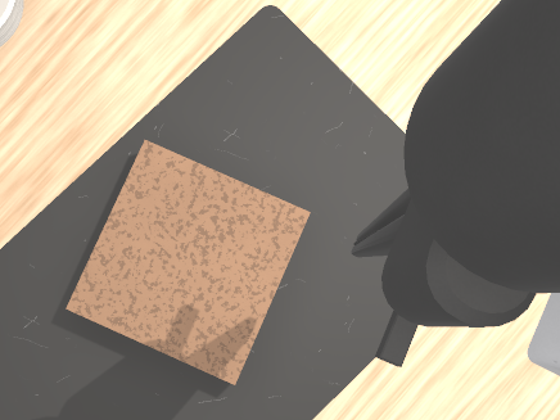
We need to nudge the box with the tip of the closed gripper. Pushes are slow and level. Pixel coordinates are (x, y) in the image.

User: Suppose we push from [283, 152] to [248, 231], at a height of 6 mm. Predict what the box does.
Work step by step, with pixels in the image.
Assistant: In the image, it goes mostly down.
The center of mass is at [189, 262].
The push's line passes right of the center of mass.
Pushing down, right of the center of mass, turns it clockwise.
Answer: It slides, and turns clockwise by about 10° (seen from above).
